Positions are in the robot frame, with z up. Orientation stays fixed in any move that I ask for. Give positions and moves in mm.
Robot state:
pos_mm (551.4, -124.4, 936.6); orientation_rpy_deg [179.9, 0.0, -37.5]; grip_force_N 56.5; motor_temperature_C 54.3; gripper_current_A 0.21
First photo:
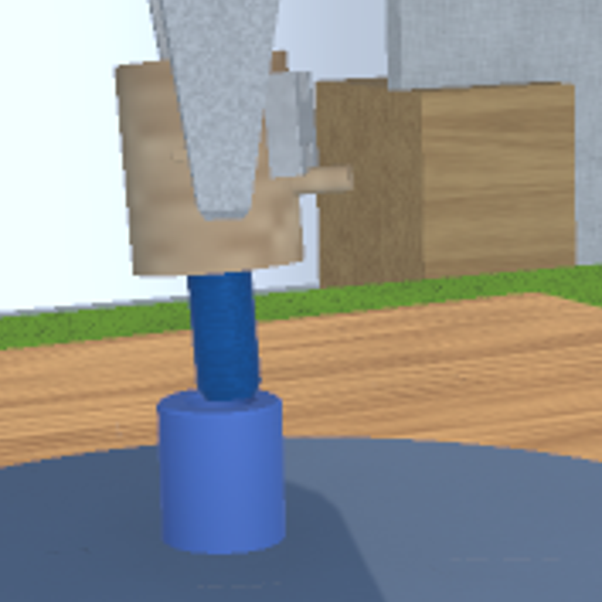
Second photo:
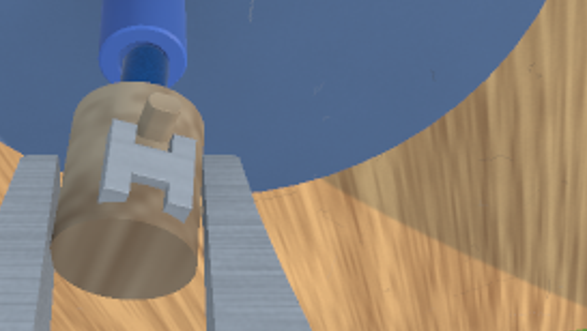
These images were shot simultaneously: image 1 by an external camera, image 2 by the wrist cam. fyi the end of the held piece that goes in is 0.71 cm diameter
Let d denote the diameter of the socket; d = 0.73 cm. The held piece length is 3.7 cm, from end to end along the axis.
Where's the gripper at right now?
(551.4, -124.4, 936.6)

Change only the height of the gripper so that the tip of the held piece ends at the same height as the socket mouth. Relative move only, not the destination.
(0.0, 0.0, -0.4)
